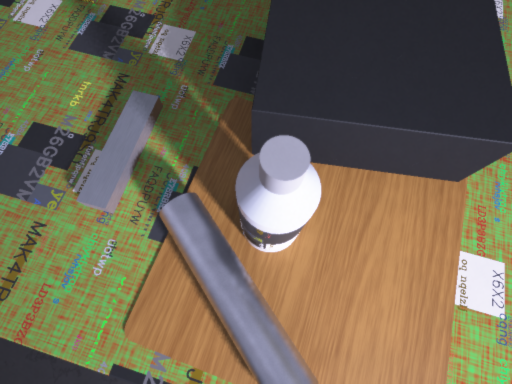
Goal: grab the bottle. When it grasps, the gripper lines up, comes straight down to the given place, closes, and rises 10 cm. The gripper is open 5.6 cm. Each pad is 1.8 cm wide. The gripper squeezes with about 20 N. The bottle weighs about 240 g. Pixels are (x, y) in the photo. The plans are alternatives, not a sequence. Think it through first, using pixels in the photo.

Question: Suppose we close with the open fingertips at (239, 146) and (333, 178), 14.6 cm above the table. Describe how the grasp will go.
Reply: Way in: clear.
The fingers overlap it by 0.5 cm from their tips.
Width at the pads: 2.7 cm
Once gripped, the pads press on it head-on.
Weight: about 240 g
Center of mass: (274, 205), 0.1 cm horizontally from the middle of where it's gripped
The pads can hold that.
Answer: It's held firmly, and lifts cleanly.

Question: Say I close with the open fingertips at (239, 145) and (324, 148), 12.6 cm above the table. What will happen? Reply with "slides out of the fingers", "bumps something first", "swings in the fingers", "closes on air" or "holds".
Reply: Way in: clear.
The fingers overlap it by 2.4 cm from their tips.
They meet a corner or a slope.
That's too steep for friction to hold.
Answer: slides out of the fingers

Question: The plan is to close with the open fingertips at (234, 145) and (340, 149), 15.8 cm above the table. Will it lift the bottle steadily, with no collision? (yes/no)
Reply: Way in: clear.
Between the pads: nothing. They close 0.7 cm short of it.
Answer: no
